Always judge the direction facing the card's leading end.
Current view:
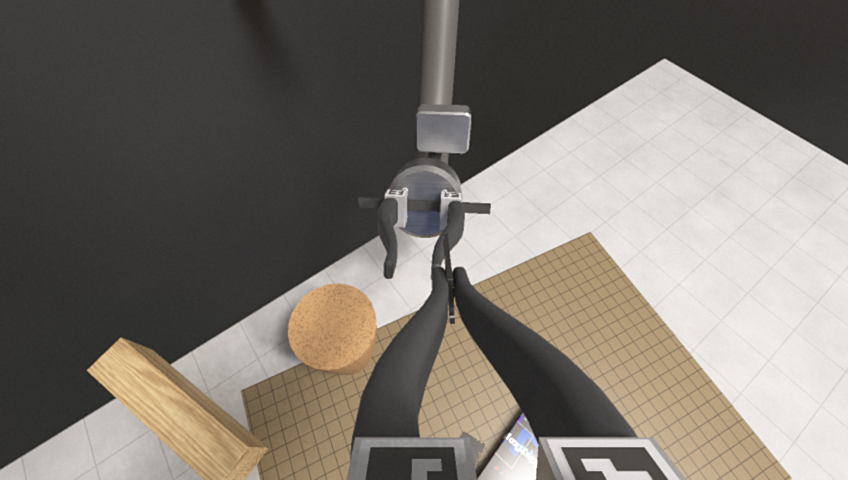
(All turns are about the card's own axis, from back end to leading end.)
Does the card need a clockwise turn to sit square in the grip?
no
